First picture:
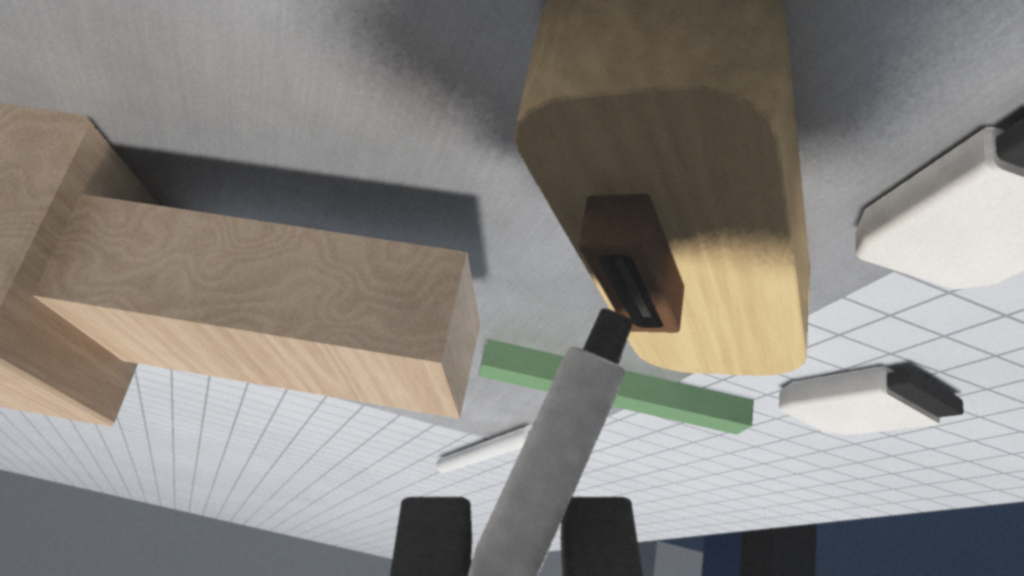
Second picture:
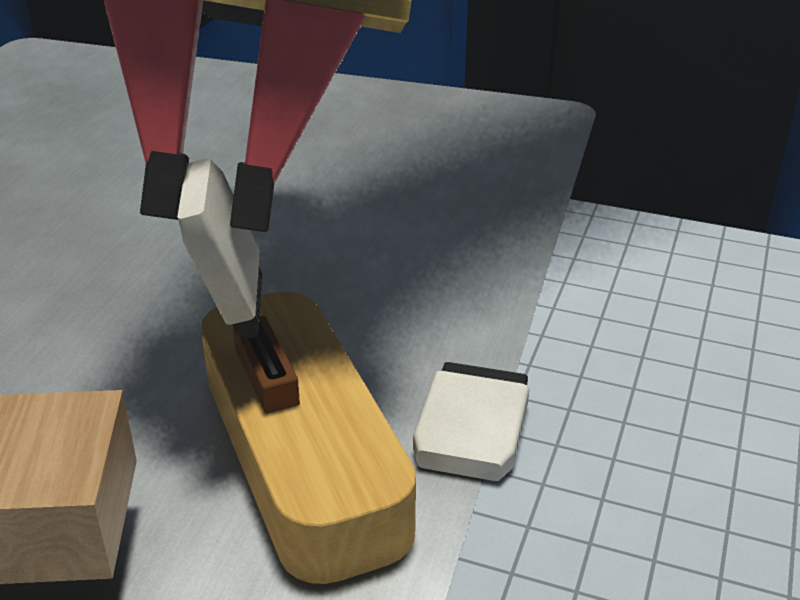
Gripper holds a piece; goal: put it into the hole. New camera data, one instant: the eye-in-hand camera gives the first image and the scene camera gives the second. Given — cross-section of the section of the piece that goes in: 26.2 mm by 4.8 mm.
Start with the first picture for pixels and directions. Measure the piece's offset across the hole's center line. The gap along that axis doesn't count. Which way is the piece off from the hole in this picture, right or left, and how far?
Left, 2.4 mm
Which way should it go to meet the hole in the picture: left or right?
Right
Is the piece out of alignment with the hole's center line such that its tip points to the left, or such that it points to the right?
right
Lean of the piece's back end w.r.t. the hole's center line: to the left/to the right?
left
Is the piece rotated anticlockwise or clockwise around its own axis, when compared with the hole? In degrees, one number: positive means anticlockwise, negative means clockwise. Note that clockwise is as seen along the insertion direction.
-20.2
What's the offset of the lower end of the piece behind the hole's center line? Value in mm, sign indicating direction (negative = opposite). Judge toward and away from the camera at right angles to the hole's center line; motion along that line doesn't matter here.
-6.5
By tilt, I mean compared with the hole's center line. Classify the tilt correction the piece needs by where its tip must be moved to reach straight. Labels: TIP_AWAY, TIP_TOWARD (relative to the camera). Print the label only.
TIP_AWAY
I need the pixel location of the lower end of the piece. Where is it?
[611, 336]
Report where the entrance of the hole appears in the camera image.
[633, 294]
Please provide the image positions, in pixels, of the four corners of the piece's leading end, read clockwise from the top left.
[601, 305], [634, 319], [619, 362], [593, 351]
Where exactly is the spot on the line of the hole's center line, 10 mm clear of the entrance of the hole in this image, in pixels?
[625, 351]
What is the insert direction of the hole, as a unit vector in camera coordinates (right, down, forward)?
[0.18, -0.90, 0.41]
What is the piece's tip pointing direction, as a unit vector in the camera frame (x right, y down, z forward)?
[0.43, -0.87, 0.26]
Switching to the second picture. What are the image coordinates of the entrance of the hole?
[263, 349]
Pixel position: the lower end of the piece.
[252, 304]
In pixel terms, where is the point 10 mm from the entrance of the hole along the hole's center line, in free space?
[261, 320]
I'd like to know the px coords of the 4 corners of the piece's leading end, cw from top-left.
[246, 275], [262, 271], [258, 336], [241, 340]
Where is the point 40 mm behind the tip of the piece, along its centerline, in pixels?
[196, 191]
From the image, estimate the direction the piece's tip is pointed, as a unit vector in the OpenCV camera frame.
[0.25, 0.71, 0.66]
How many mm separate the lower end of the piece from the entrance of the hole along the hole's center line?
10.6 mm
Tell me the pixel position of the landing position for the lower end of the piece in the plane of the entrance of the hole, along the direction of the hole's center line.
[255, 335]
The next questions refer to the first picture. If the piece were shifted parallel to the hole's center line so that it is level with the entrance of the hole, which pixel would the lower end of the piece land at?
[620, 274]
